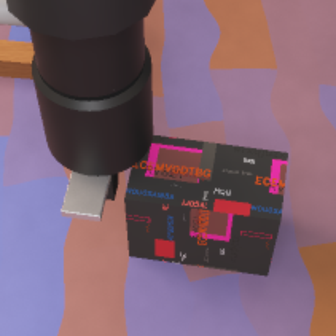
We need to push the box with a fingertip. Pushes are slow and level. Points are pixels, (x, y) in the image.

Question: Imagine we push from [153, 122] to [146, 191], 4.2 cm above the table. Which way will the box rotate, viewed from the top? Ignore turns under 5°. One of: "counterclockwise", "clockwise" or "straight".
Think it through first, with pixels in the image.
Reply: In the image, it goes mostly down.
The center of mass is at [205, 206]. Projected to the push's height, it's at [205, 201].
The push's line passes left of the center of mass.
Pushing down, left of the center of mass, turns it counterclockwise.
Answer: counterclockwise
